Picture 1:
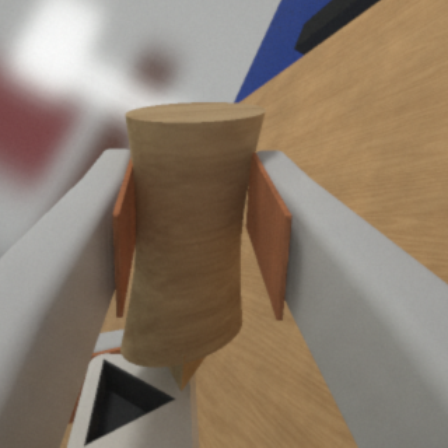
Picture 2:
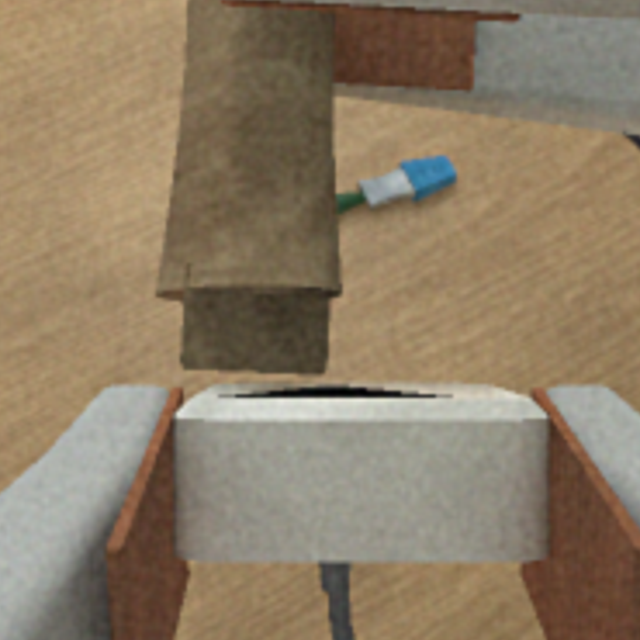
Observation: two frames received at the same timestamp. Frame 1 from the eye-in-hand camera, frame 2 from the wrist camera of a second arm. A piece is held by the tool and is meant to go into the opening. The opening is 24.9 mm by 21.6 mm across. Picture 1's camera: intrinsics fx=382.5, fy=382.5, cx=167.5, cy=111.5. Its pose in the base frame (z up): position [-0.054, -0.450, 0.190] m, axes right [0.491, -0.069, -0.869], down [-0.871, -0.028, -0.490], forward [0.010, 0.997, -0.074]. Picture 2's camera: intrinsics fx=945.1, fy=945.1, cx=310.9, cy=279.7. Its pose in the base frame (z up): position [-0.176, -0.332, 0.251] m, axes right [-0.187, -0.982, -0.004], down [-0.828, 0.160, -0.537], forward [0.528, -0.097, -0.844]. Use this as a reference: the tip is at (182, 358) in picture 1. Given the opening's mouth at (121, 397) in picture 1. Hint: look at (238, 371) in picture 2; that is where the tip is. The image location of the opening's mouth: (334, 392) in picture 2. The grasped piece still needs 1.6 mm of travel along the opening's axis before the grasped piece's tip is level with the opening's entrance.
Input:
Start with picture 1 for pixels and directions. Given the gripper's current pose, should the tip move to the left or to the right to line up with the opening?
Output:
left

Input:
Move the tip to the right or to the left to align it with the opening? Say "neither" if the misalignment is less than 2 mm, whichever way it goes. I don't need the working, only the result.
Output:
left

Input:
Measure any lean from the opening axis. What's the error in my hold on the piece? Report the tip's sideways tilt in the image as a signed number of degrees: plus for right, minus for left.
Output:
-2°

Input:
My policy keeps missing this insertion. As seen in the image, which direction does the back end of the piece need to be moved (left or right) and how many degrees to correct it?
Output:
Left, 2 degrees
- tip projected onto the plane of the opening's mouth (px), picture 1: (182, 363)
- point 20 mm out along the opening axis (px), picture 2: (334, 218)
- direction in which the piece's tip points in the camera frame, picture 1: [-0.05, 0.97, 0.24]

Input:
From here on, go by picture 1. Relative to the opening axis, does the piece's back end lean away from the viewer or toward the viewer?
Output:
toward

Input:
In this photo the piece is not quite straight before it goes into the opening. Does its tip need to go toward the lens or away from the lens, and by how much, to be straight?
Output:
Toward the lens, 3°
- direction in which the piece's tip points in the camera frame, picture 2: [-0.05, 0.99, -0.10]
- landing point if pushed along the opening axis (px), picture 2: (238, 383)

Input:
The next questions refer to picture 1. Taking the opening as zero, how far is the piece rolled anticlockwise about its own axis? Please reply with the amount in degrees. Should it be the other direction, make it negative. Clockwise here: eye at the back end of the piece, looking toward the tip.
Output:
+27

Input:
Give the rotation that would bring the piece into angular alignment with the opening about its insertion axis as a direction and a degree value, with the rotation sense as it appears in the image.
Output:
clockwise 27 deg

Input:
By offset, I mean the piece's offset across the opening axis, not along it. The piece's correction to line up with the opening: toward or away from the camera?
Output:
Toward

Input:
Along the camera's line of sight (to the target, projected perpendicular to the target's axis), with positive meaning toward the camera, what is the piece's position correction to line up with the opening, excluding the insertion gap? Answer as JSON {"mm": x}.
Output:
{"mm": 11.2}
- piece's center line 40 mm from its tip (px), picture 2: (254, 78)
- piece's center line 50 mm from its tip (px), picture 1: (192, 215)
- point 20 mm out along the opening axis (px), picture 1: (120, 337)
